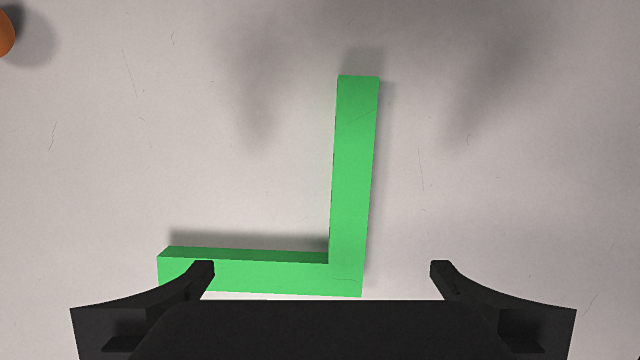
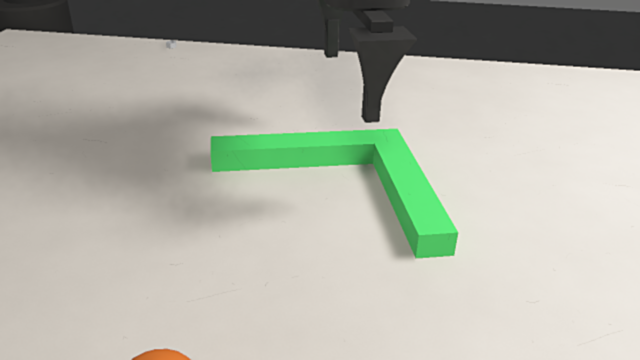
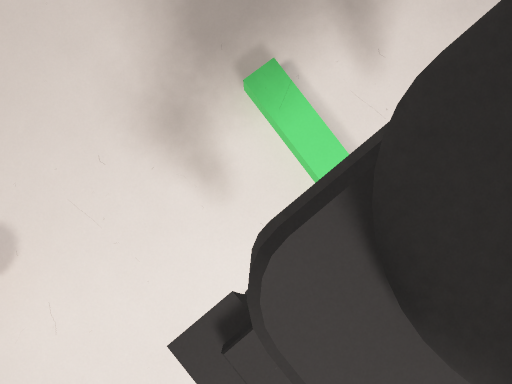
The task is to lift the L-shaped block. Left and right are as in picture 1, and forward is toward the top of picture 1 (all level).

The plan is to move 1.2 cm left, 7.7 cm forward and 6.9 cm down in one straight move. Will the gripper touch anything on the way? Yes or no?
Yes

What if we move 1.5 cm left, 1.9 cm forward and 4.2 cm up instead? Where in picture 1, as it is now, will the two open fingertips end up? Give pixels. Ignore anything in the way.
(116, 278) and (432, 279)

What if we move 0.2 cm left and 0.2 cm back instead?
(210, 272) and (424, 273)

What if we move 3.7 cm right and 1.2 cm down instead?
(299, 256) and (497, 256)

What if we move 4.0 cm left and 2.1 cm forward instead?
(119, 224) and (340, 224)
